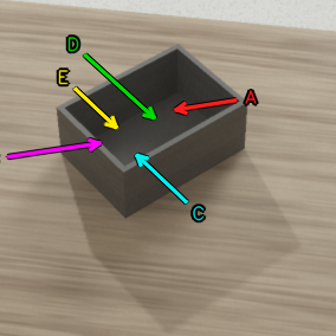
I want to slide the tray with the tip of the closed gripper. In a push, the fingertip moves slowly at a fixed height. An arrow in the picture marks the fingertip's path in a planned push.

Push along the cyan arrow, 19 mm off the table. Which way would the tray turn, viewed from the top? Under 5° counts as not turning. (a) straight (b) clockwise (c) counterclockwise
b
